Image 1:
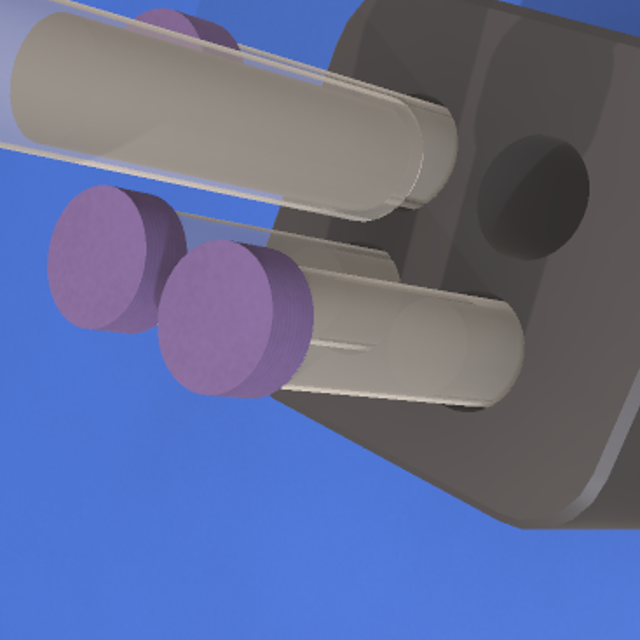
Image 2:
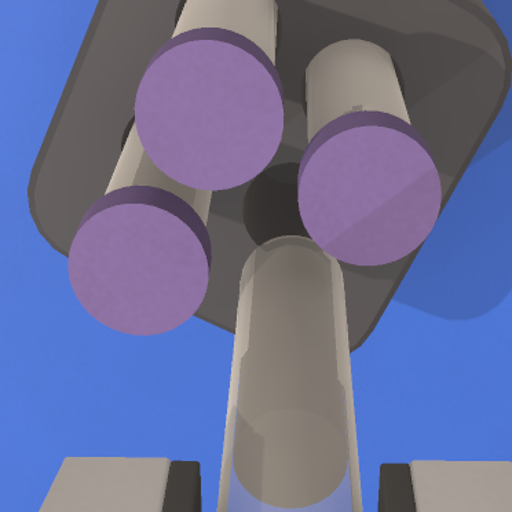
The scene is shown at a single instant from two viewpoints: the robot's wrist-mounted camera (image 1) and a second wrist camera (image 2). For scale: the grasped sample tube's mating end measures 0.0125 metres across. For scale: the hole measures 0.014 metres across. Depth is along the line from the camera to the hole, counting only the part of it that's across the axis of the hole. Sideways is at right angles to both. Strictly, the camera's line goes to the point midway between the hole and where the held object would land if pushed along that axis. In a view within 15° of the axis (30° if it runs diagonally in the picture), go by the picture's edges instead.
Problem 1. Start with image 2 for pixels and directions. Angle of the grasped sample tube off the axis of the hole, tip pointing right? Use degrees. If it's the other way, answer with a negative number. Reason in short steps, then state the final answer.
Tip at (292, 281)
50 mm back along its center line: (290, 497)
If it were straight, that would be at (291, 498)
The difference has a component of 1.7 px left
At about 11.45 px/mm, that's 1.7 / 11.45 = 0.1 mm
Its rear end leans asin(0.1 / 50) = 0° that way
=> 0

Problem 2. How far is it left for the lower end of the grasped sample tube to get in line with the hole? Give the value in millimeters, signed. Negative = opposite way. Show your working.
Tip at (292, 281), hole at (292, 211)
Gap along the axis ≈ 27.6 mm
Pushed straight in, it lands at (292, 207)
Its miss has a component of 0.2 px right
Scale that way ≈ 7.12 px/mm
Offset = 0.2 / 7.12 = 0.0 mm
=> 0.0
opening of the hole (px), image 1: (531, 197)
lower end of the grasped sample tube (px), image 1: (375, 159)
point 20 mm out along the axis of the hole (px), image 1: (425, 170)
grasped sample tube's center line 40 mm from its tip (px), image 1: (82, 86)
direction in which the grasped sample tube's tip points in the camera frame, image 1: [0.74, 0.01, 0.67]
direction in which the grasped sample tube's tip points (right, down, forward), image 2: [-0.03, -0.52, 0.85]
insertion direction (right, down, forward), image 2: [-0.03, -0.52, 0.85]
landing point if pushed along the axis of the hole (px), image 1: (526, 198)
